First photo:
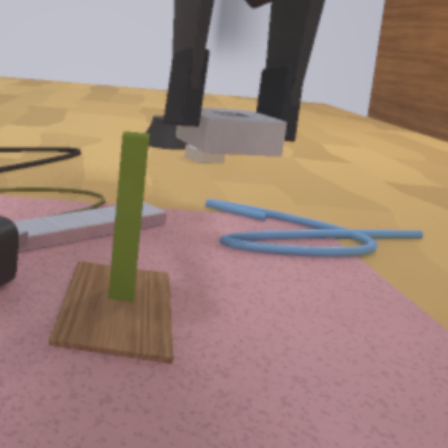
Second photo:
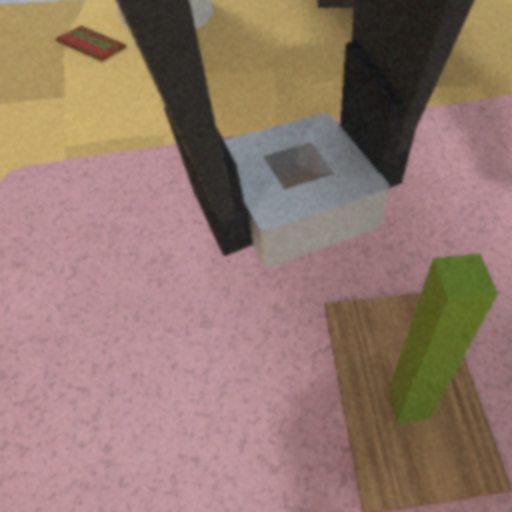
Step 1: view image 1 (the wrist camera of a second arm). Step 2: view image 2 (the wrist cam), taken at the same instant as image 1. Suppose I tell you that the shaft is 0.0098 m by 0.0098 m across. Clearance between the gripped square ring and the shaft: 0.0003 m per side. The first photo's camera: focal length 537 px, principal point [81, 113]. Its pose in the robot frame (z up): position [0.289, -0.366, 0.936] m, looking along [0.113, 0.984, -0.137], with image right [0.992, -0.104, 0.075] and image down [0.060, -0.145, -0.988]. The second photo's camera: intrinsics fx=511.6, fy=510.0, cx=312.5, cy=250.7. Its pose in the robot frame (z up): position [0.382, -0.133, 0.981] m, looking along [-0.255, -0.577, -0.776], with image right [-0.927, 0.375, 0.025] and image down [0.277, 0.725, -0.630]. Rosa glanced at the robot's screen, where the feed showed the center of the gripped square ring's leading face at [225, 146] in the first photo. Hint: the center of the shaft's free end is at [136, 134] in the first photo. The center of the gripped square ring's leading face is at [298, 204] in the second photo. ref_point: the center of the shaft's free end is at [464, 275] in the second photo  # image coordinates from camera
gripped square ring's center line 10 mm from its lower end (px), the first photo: [229, 115]
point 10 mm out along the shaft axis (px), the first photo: [138, 107]
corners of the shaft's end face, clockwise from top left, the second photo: [432, 257], [480, 253], [498, 293], [448, 298]
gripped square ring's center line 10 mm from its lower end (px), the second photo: [298, 167]
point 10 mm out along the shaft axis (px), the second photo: [479, 241]
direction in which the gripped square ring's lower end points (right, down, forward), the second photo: [-0.02, 0.63, 0.77]
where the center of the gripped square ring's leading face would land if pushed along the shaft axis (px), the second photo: [298, 212]
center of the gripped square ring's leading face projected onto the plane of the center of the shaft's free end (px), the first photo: [225, 153]
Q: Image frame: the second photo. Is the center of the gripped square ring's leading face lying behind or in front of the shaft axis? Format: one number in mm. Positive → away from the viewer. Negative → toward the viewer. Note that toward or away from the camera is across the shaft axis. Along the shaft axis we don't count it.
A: 8
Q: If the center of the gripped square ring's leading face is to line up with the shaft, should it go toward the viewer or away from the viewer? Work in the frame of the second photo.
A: toward
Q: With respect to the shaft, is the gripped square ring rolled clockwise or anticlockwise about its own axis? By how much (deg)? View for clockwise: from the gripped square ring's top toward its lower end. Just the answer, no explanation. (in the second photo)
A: anticlockwise, 18°
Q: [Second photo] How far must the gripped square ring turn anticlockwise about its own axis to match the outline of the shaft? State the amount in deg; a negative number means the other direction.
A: -18
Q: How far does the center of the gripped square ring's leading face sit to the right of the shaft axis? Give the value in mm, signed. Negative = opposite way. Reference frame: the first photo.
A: 31
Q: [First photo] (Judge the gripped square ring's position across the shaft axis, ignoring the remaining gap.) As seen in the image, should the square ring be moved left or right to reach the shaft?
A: Left
